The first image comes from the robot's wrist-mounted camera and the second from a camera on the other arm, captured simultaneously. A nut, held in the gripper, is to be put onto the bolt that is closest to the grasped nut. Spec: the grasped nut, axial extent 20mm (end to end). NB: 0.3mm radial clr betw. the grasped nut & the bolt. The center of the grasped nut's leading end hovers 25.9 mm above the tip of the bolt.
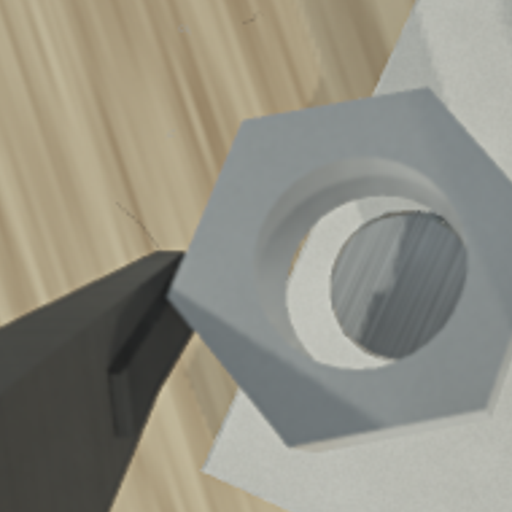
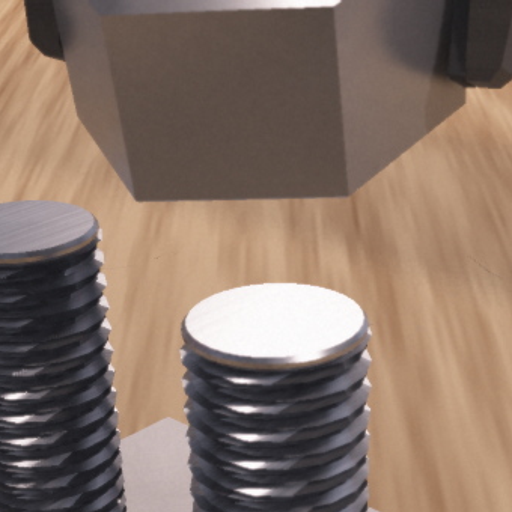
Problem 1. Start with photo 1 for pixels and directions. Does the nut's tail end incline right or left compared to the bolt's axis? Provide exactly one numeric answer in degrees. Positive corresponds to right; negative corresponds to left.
0.5
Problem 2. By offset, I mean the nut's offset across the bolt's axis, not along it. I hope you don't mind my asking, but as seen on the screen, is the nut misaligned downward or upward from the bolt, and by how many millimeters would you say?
Upward, 1.4 mm
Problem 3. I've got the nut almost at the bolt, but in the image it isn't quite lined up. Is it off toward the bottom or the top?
top
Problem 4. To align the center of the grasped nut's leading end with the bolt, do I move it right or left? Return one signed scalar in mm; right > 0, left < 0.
0.4
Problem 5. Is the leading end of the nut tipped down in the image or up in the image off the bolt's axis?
Down
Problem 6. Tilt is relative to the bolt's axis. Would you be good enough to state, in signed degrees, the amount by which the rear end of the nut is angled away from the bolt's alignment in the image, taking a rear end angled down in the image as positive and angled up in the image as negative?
-11.9°
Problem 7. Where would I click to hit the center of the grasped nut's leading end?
(380,287)
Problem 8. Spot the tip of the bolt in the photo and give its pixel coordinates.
(405,287)
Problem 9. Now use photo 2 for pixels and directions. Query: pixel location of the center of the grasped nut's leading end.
(267,112)
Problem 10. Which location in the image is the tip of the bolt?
(274,318)
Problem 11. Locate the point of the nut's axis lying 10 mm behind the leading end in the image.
(257,27)
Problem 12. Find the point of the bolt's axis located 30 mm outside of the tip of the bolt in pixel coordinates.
(266,72)
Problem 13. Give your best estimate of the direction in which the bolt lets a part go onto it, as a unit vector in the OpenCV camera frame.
[0.03, 0.87, 0.49]
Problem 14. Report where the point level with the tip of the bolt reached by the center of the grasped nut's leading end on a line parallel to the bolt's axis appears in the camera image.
(274,322)
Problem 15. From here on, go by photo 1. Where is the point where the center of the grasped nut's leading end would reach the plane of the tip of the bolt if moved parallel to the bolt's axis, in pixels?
(402,278)
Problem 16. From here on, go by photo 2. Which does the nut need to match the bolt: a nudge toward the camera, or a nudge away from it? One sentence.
It needs a nudge away from the camera.
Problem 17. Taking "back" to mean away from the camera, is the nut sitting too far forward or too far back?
too far forward
